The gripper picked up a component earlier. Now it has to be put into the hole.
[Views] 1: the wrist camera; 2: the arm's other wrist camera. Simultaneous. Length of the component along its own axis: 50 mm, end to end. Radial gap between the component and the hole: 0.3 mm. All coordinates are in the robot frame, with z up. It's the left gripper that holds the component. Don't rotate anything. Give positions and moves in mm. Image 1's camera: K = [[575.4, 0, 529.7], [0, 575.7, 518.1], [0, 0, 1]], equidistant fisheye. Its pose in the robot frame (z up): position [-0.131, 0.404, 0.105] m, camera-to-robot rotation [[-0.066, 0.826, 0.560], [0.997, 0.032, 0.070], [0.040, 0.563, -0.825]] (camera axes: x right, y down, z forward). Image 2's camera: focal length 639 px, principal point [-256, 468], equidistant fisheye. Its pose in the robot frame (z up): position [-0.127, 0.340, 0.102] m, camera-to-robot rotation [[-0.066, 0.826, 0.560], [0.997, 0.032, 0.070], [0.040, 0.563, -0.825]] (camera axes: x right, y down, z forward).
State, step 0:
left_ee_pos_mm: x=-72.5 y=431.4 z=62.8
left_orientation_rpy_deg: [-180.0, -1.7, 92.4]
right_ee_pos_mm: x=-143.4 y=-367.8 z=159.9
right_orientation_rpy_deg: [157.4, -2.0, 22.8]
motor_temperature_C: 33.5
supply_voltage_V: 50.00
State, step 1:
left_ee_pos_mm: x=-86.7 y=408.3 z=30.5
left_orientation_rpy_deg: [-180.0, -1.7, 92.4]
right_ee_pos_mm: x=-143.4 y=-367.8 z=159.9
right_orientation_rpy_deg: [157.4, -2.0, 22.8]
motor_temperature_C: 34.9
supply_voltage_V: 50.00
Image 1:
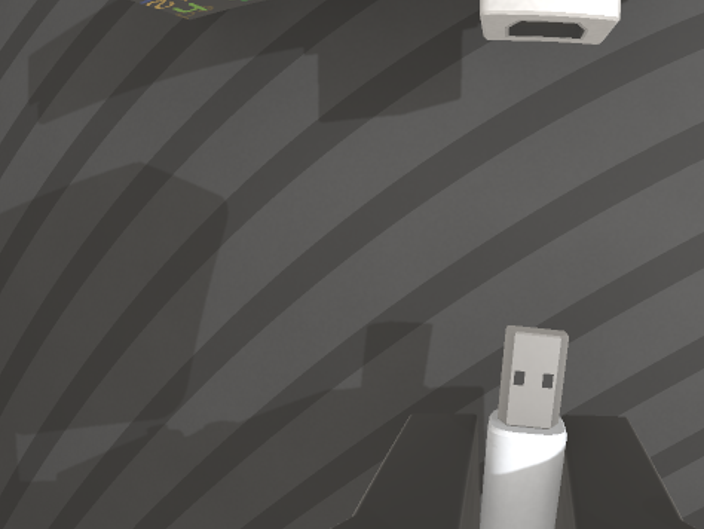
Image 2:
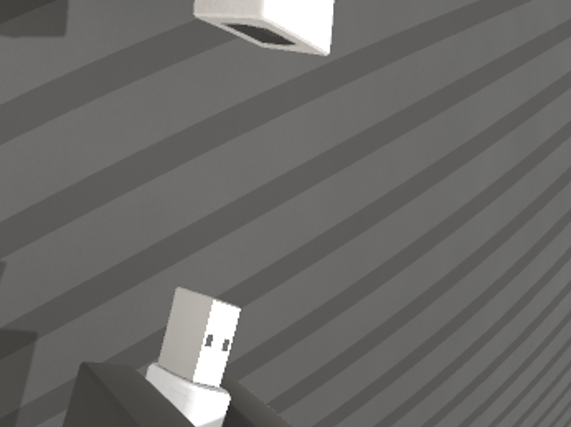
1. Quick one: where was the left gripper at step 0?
x=-72.5 y=431.4 z=62.8

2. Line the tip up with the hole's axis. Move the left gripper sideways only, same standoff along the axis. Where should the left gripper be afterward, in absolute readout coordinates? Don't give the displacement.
x=-86.7 y=408.3 z=30.6
